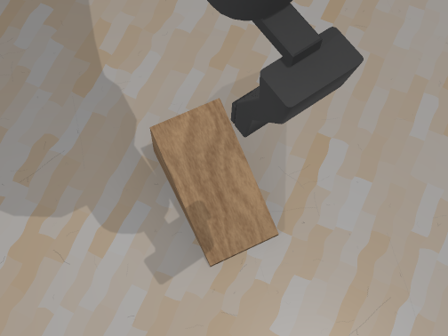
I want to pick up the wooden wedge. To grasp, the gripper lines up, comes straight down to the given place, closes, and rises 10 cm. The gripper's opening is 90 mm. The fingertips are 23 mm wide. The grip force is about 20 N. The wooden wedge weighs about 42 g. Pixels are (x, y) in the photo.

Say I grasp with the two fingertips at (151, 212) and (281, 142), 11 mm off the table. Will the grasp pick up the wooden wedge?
Yes.
